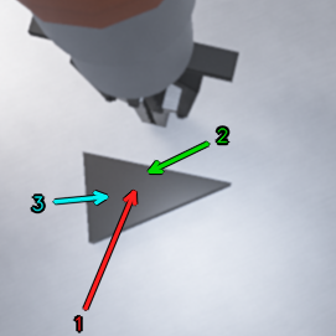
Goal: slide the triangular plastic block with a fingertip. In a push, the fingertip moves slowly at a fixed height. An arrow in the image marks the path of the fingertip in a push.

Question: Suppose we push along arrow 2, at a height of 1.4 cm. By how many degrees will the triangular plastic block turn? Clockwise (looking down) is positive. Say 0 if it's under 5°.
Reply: 0
